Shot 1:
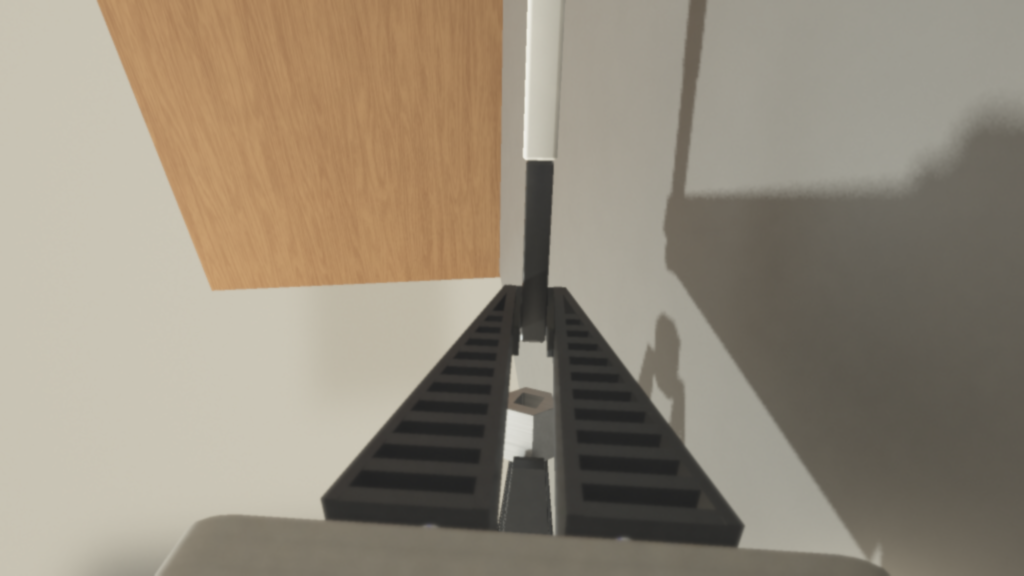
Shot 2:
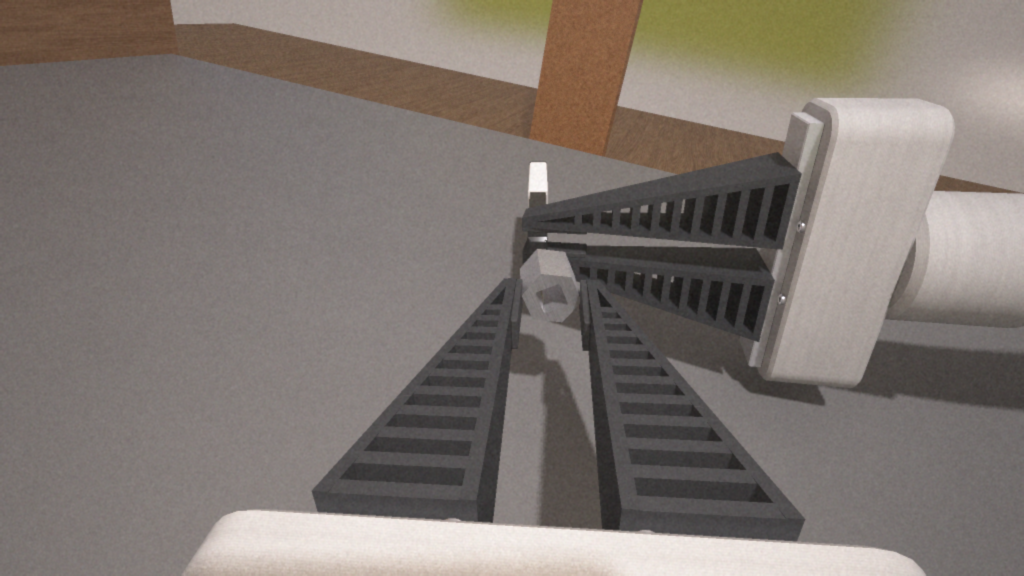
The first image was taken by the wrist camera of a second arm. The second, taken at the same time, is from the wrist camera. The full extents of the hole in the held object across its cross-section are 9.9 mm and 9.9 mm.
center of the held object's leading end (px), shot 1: [529, 400]
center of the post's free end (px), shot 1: [533, 338]
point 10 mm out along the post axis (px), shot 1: [532, 361]
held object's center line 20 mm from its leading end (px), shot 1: [527, 444]
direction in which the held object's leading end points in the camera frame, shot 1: [0.02, -0.96, -0.28]
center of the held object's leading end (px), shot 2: [547, 271]
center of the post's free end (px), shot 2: [537, 247]
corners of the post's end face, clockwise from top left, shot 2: [528, 240], [545, 240], [545, 255], [528, 255]
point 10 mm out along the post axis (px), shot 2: [537, 257]
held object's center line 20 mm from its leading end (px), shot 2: [551, 295]
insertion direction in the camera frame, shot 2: [0.06, -0.47, 0.88]
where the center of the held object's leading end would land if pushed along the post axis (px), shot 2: [546, 246]
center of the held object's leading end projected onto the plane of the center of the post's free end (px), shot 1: [531, 343]

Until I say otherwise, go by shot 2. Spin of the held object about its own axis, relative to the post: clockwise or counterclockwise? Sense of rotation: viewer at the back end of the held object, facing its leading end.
counterclockwise

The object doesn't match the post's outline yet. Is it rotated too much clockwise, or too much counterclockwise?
It's rotated too much counterclockwise.

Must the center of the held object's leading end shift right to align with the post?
no

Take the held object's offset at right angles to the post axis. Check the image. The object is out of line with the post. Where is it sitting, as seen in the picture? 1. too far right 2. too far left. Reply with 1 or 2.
1
